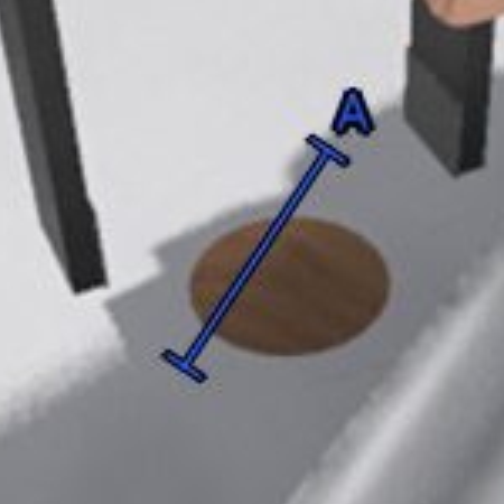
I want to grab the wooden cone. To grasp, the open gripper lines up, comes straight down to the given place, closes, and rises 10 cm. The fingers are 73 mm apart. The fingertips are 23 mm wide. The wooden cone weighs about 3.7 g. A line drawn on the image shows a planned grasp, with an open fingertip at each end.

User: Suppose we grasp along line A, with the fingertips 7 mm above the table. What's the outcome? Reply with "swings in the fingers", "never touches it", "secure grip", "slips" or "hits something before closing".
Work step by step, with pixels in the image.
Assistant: Open fingertips: (184, 366) and (327, 150)
Way in: clear.
The fingers overlap it by 4 mm from their tips.
They meet a corner or a slope.
That's too steep for friction to hold.
Answer: slips
